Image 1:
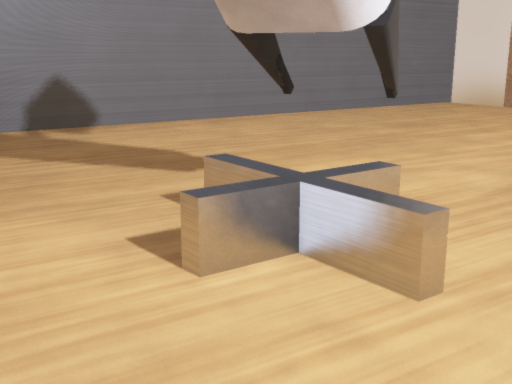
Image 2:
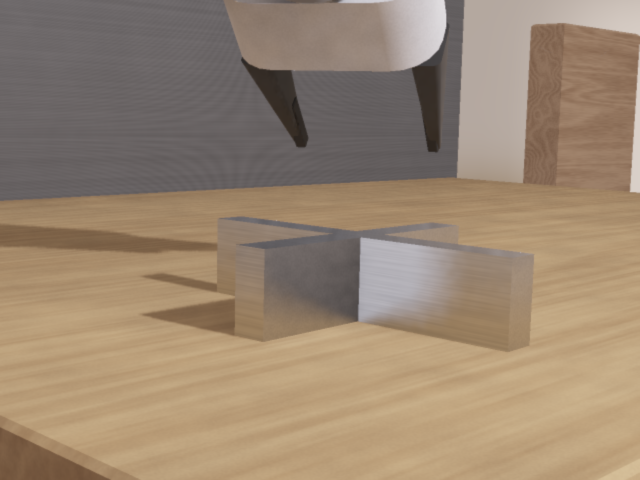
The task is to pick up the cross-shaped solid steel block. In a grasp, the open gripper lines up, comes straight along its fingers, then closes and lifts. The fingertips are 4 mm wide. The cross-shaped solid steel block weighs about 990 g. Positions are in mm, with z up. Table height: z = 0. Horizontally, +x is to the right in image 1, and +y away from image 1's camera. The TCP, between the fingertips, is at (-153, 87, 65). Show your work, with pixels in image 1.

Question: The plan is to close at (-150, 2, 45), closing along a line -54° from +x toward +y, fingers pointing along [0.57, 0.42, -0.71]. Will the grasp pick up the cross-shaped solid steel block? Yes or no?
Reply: Open fingertips: (323, 137) and (419, 153)
Their height above the table: 45 mm
Way in: clear.
Between the pads: nothing. They close 14 mm to the side of it.
Answer: No
